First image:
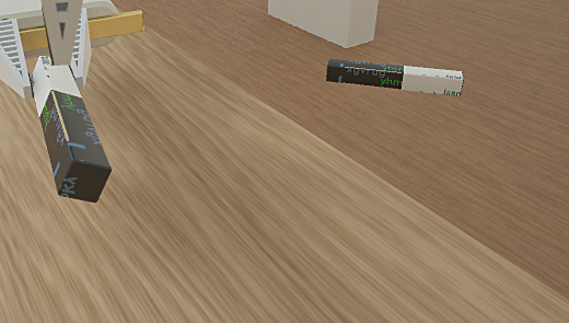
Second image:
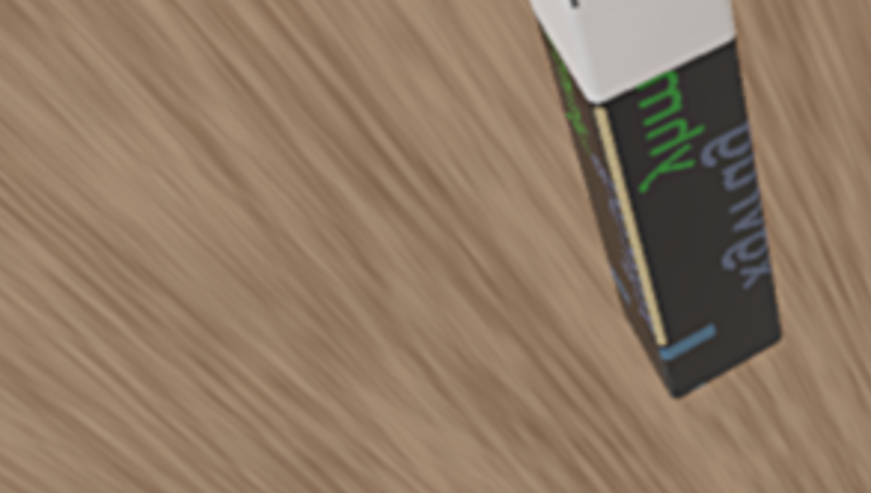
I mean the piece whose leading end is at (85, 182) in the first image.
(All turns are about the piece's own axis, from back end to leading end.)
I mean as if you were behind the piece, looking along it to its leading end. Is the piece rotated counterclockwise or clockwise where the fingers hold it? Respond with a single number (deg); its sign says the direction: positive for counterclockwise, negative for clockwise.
+28
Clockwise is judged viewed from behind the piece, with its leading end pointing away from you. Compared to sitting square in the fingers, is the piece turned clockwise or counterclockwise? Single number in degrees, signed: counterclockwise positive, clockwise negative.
+28
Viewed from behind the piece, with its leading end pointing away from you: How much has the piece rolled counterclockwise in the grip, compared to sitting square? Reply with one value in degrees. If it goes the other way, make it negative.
+28
